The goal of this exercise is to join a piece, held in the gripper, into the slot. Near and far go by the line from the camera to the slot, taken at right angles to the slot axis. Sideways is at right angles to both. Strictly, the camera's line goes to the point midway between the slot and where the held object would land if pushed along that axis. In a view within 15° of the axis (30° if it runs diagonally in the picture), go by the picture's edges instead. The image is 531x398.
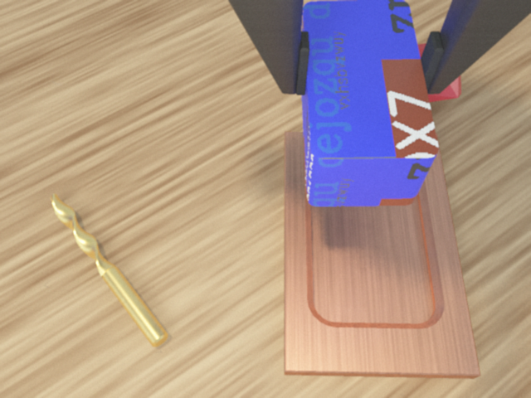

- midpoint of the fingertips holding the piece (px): (359, 86)
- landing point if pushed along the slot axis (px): (341, 172)
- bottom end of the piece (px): (352, 126)
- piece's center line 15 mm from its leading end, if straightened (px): (361, 91)
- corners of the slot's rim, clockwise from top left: (309, 148), (414, 150), (440, 322), (314, 320)
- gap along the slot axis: 25 mm
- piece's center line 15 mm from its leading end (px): (360, 91)
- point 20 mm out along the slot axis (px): (381, 196)
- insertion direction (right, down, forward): [0.00, 0.48, 0.88]

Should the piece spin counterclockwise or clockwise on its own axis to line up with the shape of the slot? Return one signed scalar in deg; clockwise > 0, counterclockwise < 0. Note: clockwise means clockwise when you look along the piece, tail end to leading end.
1

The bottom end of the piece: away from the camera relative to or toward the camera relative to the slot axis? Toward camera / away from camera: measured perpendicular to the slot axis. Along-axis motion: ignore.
away

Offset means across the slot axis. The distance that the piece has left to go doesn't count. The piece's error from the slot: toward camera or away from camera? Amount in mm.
Away from camera, 17 mm.

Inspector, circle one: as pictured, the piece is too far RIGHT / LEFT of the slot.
Left
